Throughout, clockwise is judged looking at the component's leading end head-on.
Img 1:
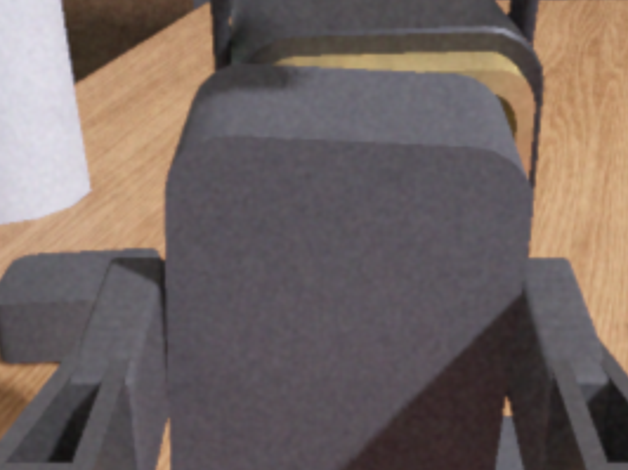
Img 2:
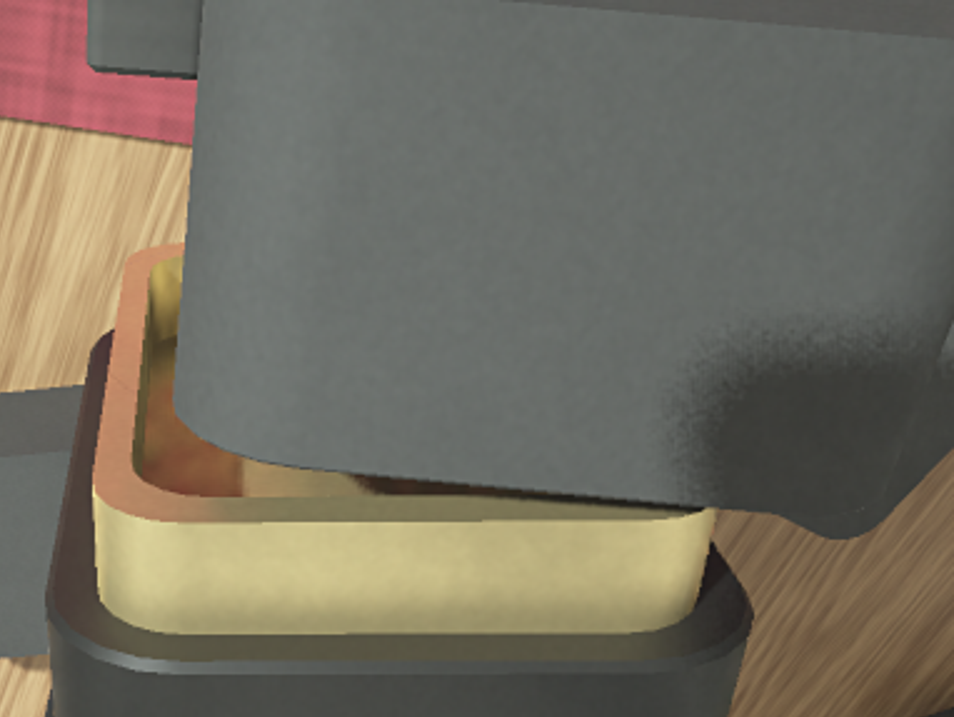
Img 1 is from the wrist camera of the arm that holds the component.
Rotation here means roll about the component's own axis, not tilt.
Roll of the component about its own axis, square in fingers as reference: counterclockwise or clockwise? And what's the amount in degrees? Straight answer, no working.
3° counterclockwise
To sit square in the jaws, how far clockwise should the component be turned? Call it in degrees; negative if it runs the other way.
+3
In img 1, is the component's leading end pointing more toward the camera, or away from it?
away
